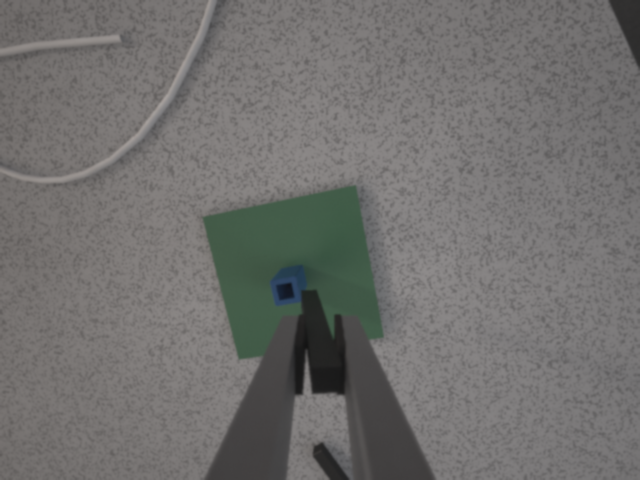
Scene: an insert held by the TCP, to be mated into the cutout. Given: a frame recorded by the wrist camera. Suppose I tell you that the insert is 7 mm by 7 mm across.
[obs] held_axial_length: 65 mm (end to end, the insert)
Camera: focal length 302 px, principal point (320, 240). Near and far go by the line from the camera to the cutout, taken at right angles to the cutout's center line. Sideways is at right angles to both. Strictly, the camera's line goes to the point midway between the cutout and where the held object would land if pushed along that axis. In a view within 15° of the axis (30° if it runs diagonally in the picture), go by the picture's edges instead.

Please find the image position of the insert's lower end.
(308, 297)
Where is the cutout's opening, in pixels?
(285, 291)
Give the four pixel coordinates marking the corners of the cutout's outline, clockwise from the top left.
(275, 285), (291, 282), (294, 297), (279, 300)
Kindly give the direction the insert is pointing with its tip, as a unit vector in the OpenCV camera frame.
[-0.10, -0.11, 0.99]
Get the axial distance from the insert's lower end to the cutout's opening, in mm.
13.9
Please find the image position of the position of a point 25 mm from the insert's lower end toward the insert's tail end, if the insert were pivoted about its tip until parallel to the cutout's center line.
(300, 320)
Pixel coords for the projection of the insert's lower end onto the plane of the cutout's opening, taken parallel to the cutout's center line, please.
(312, 287)
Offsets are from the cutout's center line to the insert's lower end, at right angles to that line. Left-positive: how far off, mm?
-11.0 mm
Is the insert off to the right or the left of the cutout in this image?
The right
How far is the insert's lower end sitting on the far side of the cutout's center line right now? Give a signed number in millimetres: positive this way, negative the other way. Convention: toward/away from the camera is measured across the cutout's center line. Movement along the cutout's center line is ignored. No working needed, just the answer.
-7.6
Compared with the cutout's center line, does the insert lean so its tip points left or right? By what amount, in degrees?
8 deg left
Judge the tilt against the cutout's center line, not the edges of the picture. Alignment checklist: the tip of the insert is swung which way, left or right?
left
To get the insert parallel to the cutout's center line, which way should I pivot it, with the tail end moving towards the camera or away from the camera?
Away
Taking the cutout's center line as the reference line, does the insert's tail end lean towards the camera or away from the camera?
Towards
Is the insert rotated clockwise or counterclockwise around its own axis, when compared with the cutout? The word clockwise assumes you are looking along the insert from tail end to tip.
Clockwise
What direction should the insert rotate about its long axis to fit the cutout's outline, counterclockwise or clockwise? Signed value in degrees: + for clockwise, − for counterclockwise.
-12
